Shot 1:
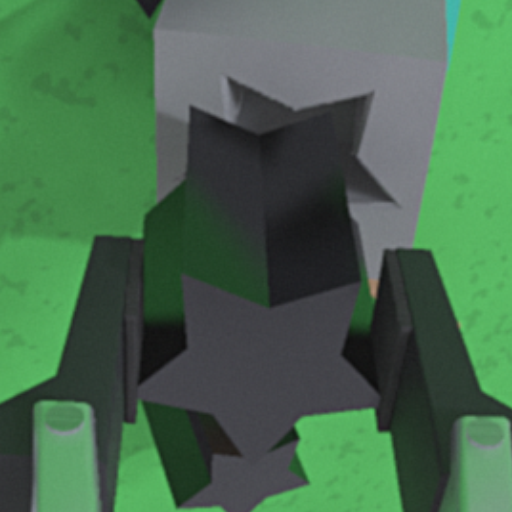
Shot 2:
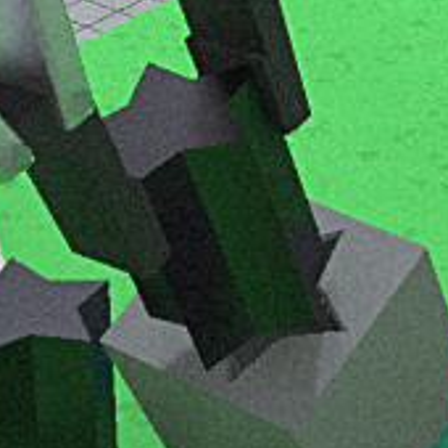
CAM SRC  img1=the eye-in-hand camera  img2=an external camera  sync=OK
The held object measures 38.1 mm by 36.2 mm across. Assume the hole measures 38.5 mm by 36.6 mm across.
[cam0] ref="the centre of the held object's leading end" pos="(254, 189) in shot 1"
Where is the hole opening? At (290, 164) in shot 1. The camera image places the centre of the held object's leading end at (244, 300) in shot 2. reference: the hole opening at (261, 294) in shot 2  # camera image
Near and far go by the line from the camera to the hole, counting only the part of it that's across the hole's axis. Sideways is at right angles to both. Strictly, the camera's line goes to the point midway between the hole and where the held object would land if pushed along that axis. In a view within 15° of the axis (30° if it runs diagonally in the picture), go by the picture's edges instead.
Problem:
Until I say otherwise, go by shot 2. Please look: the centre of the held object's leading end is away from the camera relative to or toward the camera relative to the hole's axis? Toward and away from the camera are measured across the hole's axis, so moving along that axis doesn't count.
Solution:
toward
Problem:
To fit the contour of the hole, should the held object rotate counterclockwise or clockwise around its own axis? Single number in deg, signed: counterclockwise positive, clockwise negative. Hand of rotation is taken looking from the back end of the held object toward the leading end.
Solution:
+1
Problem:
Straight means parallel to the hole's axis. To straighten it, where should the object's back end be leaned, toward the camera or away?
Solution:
It should be leaned toward the camera.
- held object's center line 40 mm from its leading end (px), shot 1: (261, 340)
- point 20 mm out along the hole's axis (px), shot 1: (277, 240)
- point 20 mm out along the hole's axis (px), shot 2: (233, 234)
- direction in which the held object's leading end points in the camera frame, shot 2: [0.24, 0.68, 0.70]
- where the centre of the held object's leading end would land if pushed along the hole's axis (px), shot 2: (252, 317)
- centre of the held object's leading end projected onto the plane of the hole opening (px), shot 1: (258, 168)
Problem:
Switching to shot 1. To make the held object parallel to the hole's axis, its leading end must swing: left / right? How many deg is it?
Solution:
right, 8°
